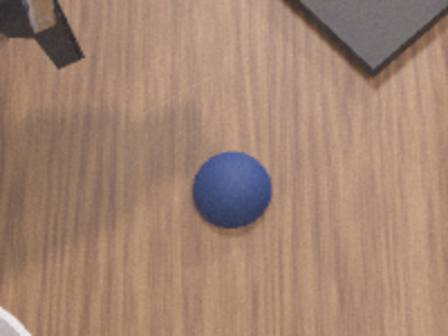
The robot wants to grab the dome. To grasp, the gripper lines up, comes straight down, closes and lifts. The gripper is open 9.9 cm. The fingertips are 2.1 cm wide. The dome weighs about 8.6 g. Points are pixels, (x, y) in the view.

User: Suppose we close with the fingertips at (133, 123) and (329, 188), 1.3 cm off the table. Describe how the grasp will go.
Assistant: It slips out of the fingers as they lift.
